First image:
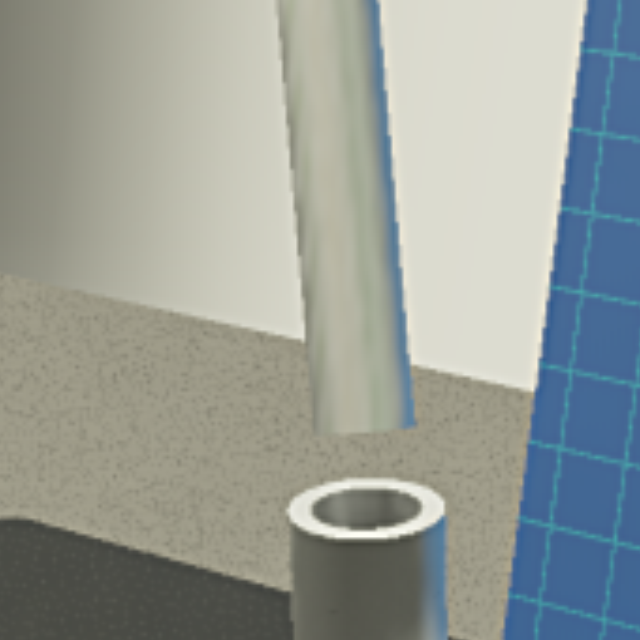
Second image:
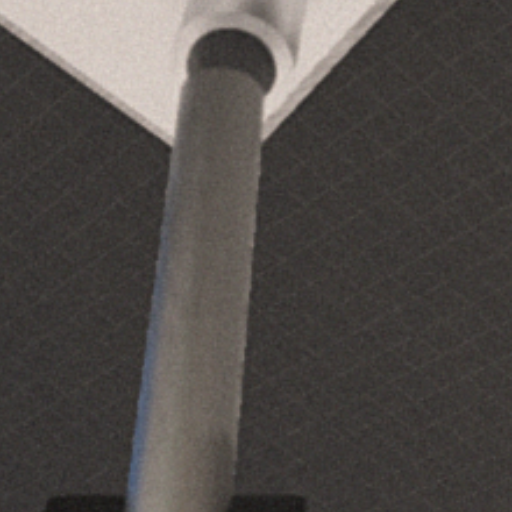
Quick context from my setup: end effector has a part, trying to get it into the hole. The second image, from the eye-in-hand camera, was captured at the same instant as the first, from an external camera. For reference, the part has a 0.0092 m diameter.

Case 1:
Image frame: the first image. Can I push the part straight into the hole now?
Not yet. Tilt the part's tail end 3° right and 20° toward the camera, pivoting on its tip. Then push it straight in.

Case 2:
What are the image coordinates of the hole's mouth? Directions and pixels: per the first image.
(366, 508)

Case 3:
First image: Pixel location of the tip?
(364, 431)

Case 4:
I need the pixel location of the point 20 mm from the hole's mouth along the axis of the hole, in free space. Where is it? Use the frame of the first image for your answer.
(360, 301)

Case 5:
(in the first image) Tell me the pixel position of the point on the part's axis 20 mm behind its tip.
(345, 210)

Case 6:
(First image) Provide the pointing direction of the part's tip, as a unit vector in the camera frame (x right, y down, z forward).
[0.09, 1.00, 0.04]

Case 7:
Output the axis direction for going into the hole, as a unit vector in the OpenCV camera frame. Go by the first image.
[0.04, 0.92, 0.38]

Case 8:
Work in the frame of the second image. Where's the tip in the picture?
(222, 96)

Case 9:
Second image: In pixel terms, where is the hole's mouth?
(231, 69)

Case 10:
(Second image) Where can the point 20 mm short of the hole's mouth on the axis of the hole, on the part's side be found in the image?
(207, 155)

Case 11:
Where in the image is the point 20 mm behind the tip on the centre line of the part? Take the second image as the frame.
(206, 244)

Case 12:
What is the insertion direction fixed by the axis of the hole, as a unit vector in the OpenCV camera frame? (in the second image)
[0.00, -0.51, 0.86]

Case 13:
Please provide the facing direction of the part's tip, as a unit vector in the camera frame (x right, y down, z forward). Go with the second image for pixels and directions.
[-0.01, -0.78, 0.63]

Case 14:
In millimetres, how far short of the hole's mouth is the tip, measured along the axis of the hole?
7.7 mm

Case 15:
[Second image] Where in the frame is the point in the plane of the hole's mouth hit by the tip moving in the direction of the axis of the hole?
(231, 66)

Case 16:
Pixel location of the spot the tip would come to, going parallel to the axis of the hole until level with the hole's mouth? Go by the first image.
(367, 510)

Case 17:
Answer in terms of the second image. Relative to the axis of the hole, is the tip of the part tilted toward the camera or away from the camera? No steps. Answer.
Toward
